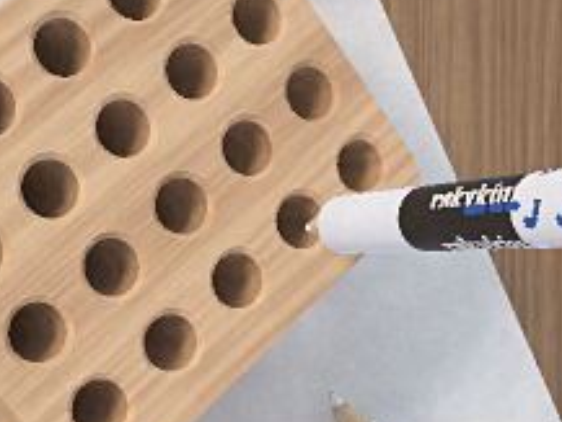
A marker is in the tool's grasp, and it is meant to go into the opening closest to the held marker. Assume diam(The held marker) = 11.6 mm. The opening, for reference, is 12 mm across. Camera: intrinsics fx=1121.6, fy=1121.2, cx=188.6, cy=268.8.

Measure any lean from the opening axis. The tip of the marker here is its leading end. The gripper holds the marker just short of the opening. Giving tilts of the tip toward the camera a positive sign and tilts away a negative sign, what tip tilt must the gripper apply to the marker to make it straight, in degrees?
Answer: +3°

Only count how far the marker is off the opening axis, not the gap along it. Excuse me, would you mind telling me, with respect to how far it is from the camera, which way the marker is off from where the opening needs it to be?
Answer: Too near the camera

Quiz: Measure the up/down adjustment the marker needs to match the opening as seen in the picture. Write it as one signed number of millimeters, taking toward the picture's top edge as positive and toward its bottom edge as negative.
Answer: +1.4 mm

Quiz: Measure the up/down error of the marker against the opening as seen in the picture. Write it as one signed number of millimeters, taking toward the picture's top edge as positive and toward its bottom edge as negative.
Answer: -1.4 mm

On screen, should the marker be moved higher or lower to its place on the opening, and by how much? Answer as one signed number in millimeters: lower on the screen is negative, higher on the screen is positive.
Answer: +1.4 mm
